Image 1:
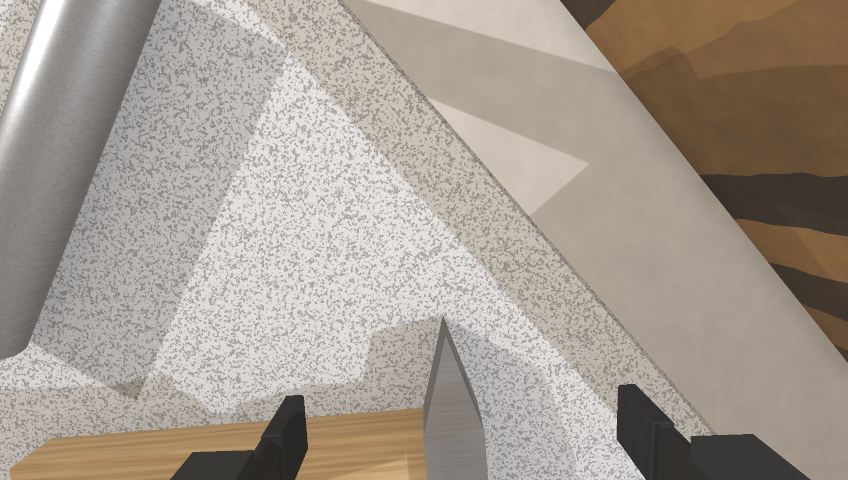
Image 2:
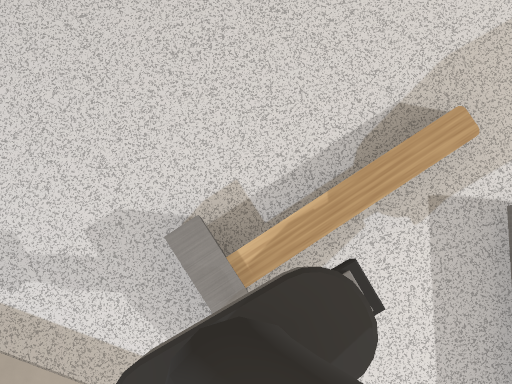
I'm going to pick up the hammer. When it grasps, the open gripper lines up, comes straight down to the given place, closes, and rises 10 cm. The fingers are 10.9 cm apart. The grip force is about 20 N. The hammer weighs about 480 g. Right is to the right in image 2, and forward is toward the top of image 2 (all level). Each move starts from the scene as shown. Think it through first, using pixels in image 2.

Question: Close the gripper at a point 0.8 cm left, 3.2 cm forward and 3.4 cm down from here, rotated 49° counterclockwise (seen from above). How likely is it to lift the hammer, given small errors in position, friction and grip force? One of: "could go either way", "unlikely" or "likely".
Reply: Open fingertips: (219, 372) and (251, 205)
Their height above the table: 2.2 cm
Way in: clear.
The fingers overlap it by 0.4 cm from their tips.
Width at the pads: 4.4 cm
Once gripped, the pads press on it about 5° from head-on.
Weight: about 480 g
Center of mass: (231, 269), 2.0 cm horizontally from the middle of where it's gripped
The pads can hold that.
Answer: likely

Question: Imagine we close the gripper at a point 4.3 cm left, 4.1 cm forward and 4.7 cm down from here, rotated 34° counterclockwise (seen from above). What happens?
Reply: Open fingertips: (147, 347) and (220, 199)
Their height above the table: 0.9 cm
Way in: clear.
The fingers overlap it by 1.7 cm from their tips.
Width at the pads: 3.4 cm
Once gripped, the pads press on it head-on.
Weight: about 480 g
Center of mass: (231, 269), 2.8 cm horizontally from the middle of where it's gripped
The pads can hold that.
Answer: It's held firmly, and lifts cleanly.
